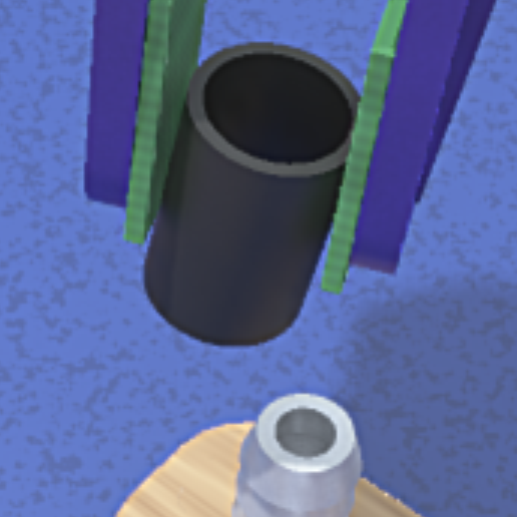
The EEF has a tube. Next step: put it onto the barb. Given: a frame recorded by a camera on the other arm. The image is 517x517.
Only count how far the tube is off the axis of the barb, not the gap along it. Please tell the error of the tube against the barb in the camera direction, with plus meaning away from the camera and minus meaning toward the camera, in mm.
+3 mm

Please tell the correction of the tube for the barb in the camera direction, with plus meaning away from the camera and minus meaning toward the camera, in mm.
-3 mm

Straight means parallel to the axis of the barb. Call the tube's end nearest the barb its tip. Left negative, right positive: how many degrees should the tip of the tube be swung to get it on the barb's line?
7.2°

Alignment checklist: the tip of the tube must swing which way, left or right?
right

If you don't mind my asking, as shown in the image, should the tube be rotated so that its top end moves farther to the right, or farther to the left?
Its top end should move 7.2° farther to the left.

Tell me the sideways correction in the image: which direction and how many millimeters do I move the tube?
Right, 12 mm

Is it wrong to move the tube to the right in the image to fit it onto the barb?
No

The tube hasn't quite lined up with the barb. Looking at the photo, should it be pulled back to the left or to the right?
It should be pulled back to the right.
